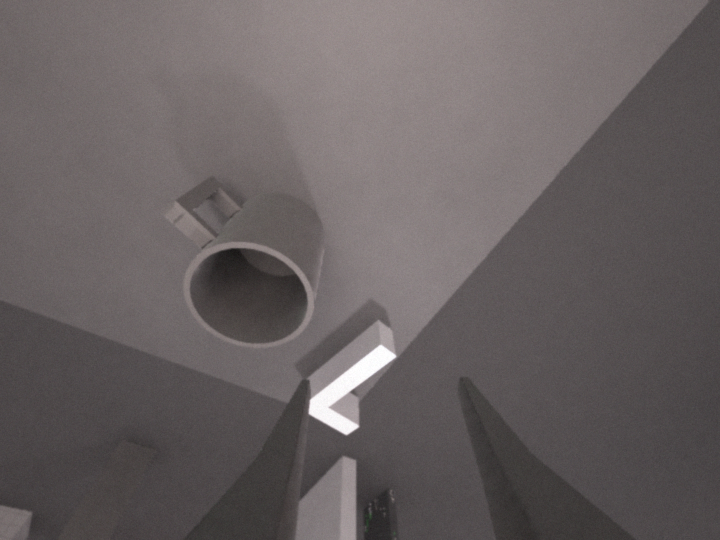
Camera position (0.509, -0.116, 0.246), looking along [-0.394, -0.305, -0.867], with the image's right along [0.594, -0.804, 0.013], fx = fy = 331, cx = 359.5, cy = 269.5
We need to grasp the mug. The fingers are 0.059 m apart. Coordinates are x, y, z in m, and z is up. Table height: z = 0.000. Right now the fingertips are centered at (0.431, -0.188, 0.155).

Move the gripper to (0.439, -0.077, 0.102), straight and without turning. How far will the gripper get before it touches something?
All the way
